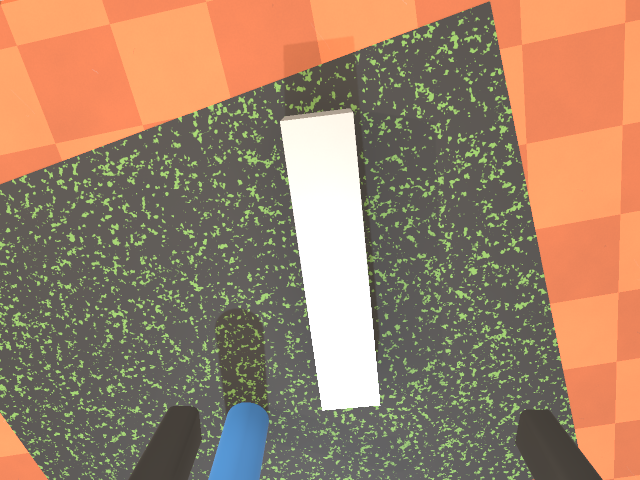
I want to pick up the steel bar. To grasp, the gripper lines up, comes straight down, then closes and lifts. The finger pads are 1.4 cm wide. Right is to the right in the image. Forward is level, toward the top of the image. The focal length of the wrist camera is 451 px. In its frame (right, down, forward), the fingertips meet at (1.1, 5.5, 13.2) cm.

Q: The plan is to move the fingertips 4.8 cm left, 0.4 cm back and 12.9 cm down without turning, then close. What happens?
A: A finger hits the steel bar on the way in.
